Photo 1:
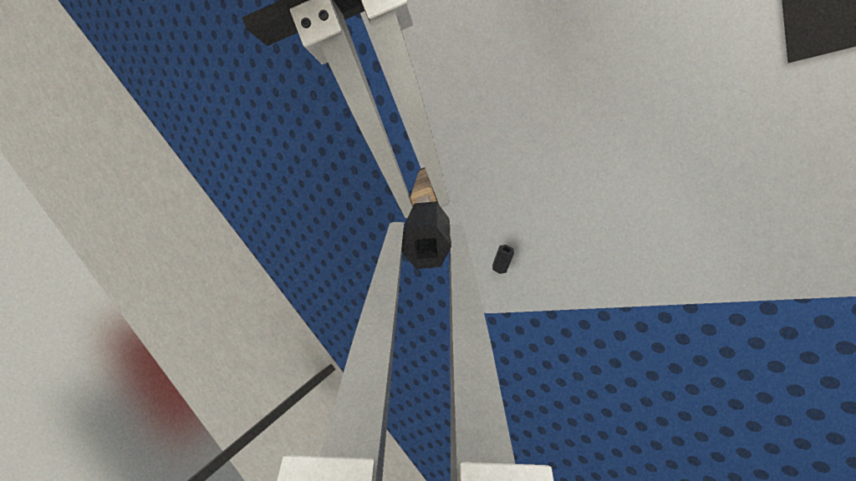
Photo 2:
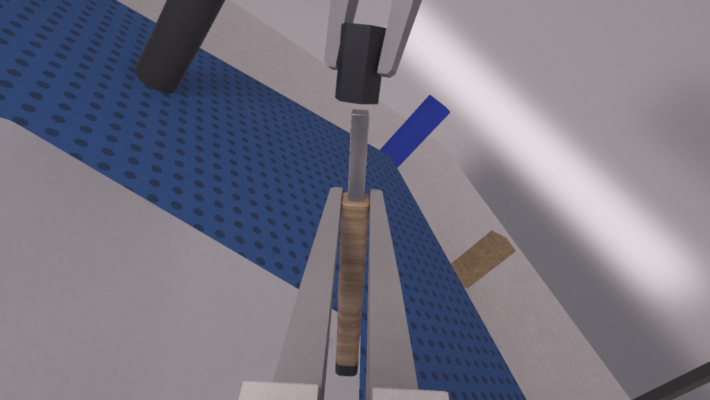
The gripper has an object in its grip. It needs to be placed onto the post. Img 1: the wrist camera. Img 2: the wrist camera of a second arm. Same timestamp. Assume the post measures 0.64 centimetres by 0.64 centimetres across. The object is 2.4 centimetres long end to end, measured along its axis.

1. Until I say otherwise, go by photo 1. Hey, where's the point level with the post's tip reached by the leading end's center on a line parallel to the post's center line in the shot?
(427, 218)

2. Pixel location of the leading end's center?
(427, 220)

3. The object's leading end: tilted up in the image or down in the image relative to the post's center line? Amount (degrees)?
9.5° up

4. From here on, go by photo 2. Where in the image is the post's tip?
(360, 111)

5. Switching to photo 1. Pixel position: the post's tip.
(422, 218)

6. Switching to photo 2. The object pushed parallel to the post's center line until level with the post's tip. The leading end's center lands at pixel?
(355, 111)

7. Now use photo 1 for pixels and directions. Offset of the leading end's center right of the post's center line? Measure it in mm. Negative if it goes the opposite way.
2

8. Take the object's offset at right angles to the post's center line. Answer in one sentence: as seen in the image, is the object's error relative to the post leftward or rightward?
Its error is rightward.

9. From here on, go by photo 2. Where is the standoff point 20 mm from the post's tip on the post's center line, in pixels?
(363, 51)

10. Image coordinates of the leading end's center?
(356, 101)

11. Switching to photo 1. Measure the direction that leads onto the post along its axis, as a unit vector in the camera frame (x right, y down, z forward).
[0.01, -0.25, 0.97]

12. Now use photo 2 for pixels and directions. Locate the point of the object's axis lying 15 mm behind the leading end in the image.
(361, 55)

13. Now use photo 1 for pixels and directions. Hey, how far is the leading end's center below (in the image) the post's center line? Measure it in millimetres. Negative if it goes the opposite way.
0

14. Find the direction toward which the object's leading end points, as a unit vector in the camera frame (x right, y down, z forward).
[0.01, -0.41, 0.91]

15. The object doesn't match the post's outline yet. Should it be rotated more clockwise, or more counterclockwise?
It should be rotated more counterclockwise.

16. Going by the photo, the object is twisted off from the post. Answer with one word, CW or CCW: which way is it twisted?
CW

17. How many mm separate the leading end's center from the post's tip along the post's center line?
3 mm
